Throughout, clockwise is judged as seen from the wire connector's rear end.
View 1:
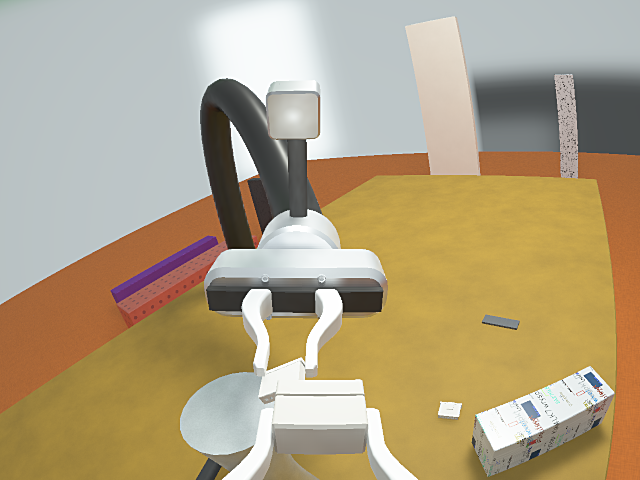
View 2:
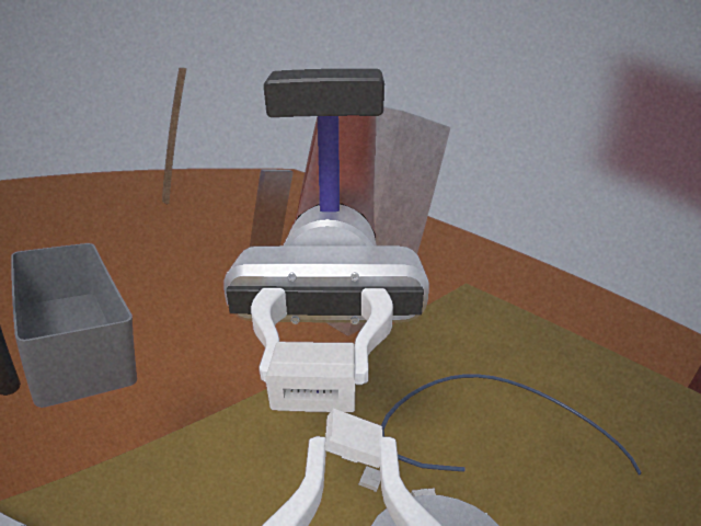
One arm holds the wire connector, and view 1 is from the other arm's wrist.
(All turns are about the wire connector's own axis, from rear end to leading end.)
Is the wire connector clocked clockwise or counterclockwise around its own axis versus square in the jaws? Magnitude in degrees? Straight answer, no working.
29° clockwise

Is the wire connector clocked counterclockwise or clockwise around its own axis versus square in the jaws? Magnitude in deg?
29° clockwise
